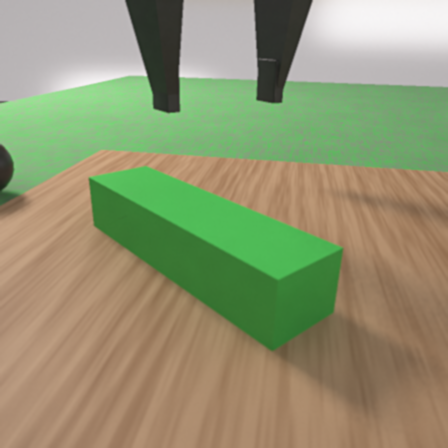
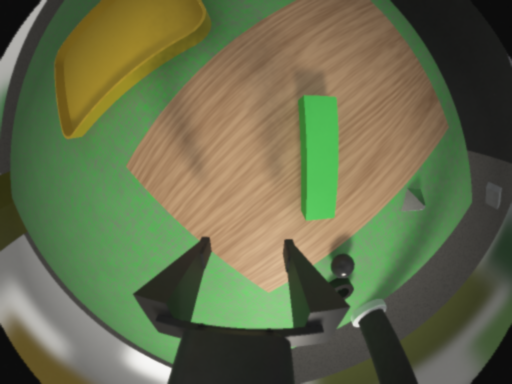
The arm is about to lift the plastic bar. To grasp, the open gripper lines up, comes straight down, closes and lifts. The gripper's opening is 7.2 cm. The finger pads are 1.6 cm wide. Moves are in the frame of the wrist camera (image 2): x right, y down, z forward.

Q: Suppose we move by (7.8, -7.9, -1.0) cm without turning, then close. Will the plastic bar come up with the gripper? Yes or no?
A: No
